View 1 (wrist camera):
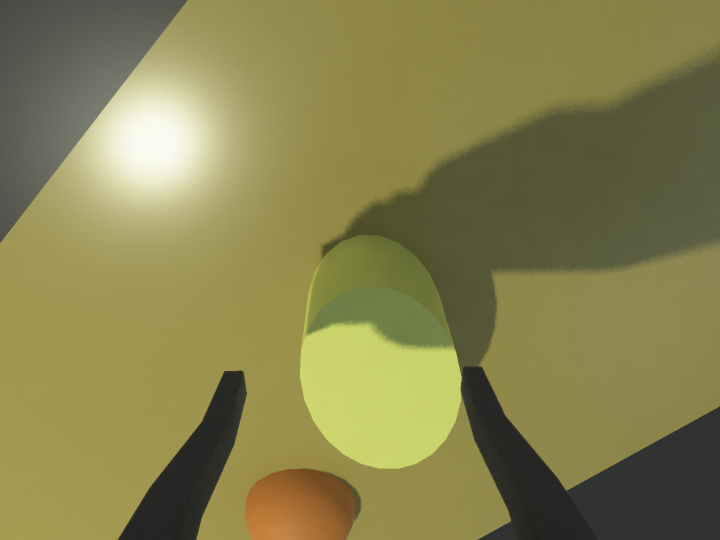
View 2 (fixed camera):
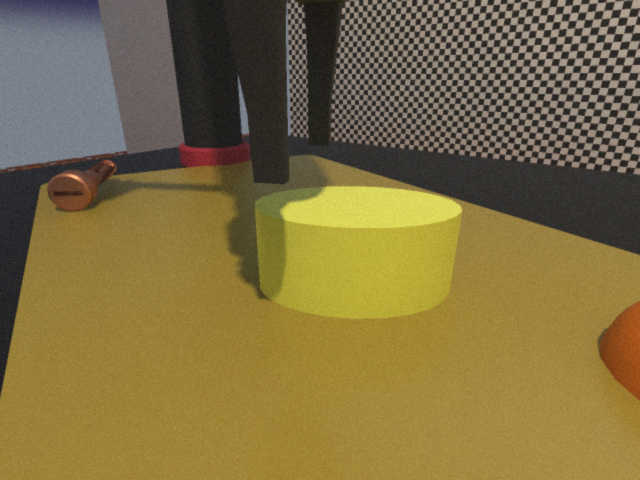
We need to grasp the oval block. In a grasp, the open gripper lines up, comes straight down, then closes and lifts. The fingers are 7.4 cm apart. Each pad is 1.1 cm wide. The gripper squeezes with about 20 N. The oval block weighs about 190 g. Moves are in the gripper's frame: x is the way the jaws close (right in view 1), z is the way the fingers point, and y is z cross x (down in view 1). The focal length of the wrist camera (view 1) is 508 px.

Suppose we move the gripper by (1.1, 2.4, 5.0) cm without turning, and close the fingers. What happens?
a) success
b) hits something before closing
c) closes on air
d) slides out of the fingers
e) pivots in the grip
a

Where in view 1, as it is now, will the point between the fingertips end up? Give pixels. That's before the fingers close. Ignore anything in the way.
(378, 345)

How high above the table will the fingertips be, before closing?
1.5 cm

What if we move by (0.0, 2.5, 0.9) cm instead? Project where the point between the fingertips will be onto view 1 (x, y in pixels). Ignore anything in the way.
(354, 415)

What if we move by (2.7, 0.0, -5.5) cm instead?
(463, 529)

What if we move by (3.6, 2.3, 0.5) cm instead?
(450, 416)

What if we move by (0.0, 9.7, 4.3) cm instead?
(354, 468)

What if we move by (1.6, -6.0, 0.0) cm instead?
(407, 219)

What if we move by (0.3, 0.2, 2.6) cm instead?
(362, 338)

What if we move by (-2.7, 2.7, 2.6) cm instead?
(288, 388)
